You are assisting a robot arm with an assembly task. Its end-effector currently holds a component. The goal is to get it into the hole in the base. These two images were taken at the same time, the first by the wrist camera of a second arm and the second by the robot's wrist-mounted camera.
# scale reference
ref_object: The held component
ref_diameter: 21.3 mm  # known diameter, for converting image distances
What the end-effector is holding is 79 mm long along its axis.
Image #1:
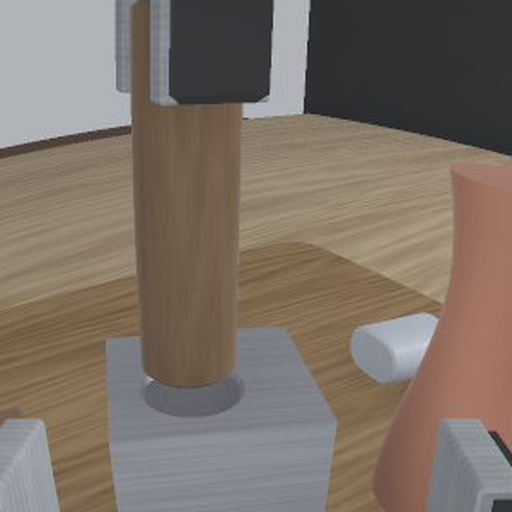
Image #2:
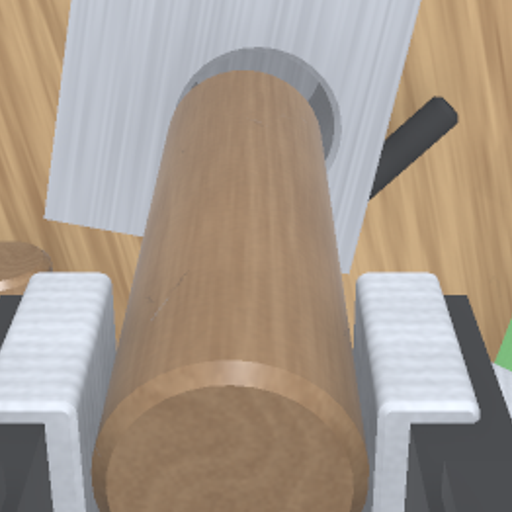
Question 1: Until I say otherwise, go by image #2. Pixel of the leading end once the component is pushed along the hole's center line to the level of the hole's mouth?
[244, 131]

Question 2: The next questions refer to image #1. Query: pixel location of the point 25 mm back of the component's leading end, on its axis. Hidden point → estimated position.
[187, 262]

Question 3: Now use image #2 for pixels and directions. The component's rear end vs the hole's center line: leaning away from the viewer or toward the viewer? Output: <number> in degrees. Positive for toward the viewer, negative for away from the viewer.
0

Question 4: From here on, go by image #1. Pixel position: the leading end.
[188, 366]

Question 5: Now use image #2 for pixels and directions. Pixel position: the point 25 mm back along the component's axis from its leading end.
[241, 213]

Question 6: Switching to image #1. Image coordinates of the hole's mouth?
[192, 388]

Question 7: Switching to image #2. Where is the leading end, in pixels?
[244, 142]

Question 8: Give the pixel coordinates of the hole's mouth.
[257, 130]

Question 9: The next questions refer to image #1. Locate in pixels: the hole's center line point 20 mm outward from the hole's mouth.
[191, 307]

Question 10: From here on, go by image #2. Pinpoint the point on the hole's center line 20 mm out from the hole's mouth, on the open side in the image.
[257, 181]

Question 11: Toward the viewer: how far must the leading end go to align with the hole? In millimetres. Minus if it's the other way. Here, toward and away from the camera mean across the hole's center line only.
0.2

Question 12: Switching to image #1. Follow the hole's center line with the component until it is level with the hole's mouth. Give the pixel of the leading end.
[189, 384]

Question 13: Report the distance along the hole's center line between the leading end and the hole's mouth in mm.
4.6 mm
